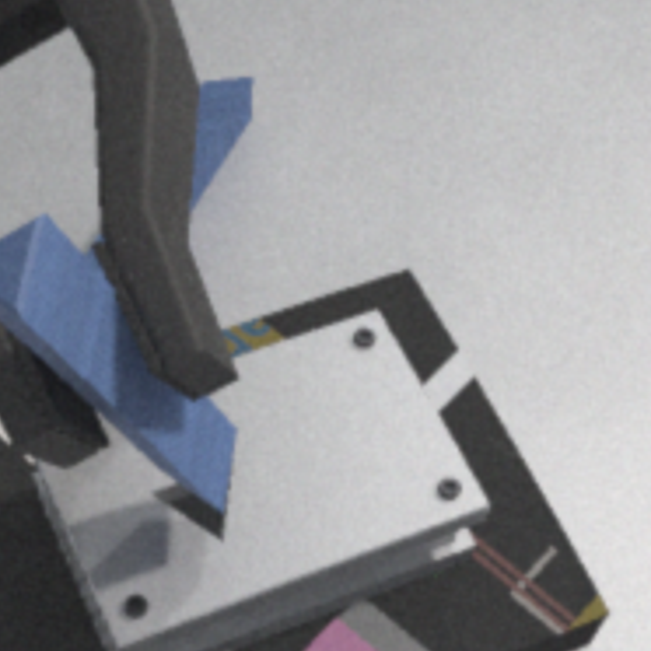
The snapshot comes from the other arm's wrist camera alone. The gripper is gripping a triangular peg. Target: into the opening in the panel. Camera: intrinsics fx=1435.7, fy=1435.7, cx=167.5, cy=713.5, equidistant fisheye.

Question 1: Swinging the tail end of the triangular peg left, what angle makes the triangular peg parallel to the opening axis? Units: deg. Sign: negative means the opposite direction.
-20.7
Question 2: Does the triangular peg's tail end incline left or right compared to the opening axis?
Left
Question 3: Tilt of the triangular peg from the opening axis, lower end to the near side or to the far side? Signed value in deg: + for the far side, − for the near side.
7.0
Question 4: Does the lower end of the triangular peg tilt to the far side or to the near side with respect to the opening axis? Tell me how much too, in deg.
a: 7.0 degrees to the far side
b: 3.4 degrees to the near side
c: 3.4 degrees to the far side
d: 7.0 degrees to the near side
a
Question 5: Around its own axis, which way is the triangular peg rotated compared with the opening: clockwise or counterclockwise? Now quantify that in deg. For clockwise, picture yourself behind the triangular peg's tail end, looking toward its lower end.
3.9 degrees clockwise
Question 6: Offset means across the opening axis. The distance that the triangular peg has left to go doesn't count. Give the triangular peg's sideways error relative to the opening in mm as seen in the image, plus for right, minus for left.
+1 mm
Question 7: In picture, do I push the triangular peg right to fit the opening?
No
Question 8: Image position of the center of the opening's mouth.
(201, 498)
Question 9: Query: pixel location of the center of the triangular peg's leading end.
(207, 472)
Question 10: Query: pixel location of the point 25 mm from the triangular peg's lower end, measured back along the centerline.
(149, 412)
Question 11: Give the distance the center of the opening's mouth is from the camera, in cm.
24.8 cm
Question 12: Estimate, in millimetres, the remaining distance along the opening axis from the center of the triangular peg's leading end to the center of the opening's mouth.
10 mm
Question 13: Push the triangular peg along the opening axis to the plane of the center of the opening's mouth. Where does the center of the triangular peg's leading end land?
(207, 500)
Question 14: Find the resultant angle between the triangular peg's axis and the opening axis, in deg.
21.8
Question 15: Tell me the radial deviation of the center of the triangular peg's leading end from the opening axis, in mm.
1
